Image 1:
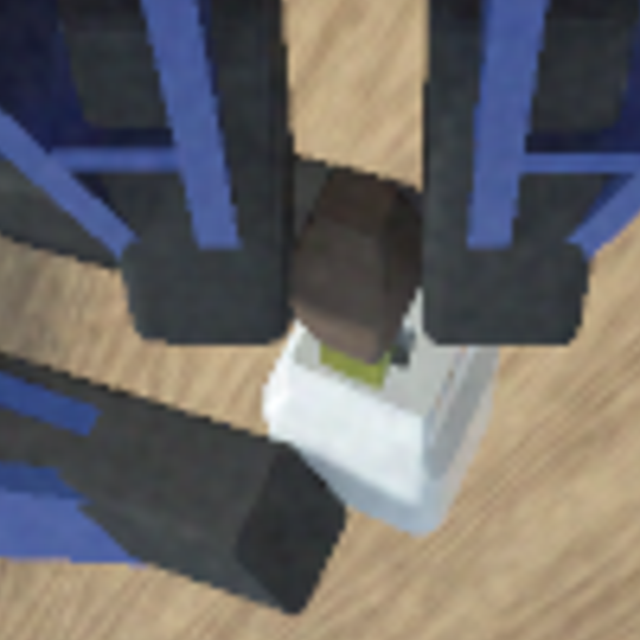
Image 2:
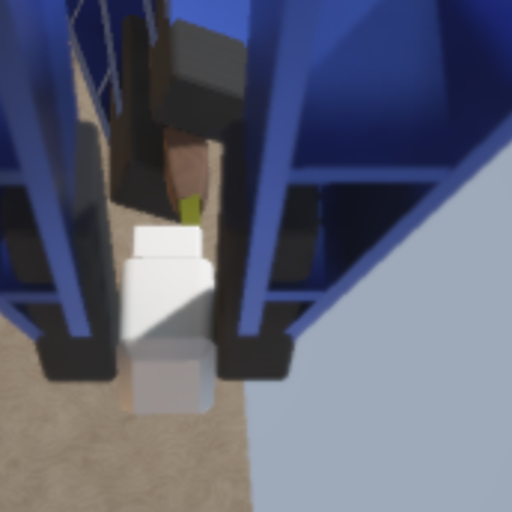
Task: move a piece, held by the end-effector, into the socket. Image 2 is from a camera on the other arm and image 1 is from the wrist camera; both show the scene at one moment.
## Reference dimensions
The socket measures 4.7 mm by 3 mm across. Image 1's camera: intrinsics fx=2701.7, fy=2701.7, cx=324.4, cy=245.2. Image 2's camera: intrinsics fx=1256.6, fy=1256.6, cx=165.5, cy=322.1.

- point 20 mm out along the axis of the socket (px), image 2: (167, 161)
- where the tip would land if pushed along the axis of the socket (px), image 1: (360, 380)

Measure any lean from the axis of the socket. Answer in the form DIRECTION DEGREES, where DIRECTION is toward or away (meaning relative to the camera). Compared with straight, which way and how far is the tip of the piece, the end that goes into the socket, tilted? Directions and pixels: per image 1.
toward 2.2

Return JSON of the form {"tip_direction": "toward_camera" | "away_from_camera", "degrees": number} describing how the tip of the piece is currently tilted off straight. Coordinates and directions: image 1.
{"tip_direction": "toward_camera", "degrees": 2.2}
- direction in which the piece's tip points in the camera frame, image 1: [0.02, 0.38, 0.92]
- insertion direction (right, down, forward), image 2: [0.00, 0.71, -0.71]
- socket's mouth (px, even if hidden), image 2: (166, 254)
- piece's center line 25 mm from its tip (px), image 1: (356, 202)
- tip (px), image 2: (191, 233)
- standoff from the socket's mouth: 3.9 mm

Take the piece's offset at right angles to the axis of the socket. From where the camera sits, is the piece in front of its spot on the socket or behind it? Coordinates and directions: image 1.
in front
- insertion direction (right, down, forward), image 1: [0.02, 0.35, 0.94]
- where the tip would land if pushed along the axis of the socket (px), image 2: (191, 253)
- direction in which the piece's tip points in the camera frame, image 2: [0.03, 0.72, -0.69]
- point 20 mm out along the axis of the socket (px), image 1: (383, 226)
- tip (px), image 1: (360, 361)
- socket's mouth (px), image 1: (382, 336)
